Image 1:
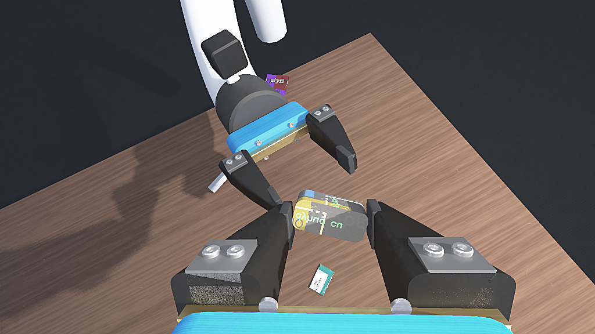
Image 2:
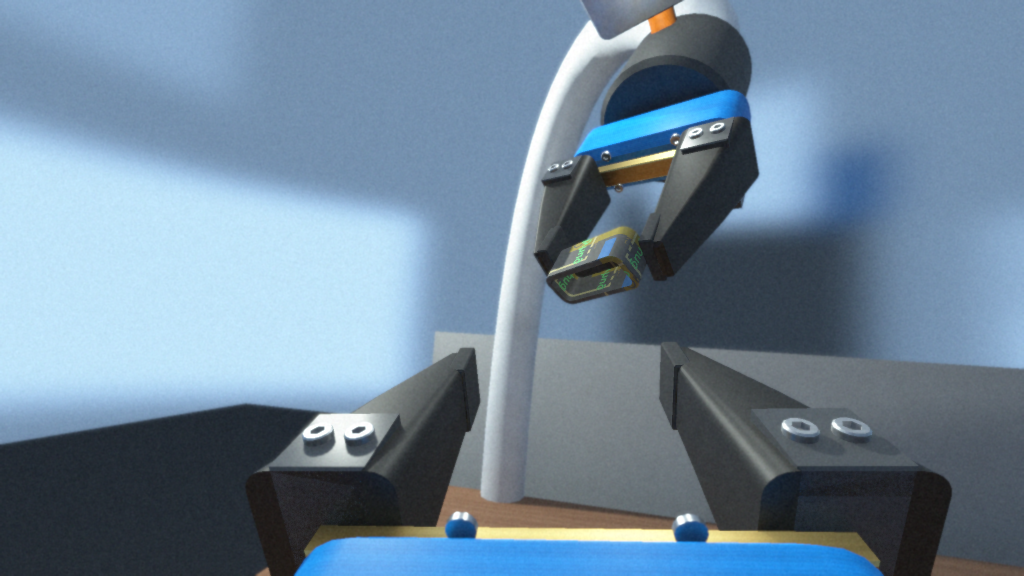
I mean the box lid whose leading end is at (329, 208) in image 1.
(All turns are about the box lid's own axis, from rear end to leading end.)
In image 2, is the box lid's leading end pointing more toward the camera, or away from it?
toward
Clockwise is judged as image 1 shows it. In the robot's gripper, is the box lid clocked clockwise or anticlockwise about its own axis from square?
clockwise
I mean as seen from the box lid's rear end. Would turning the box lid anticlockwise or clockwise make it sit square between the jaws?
anticlockwise
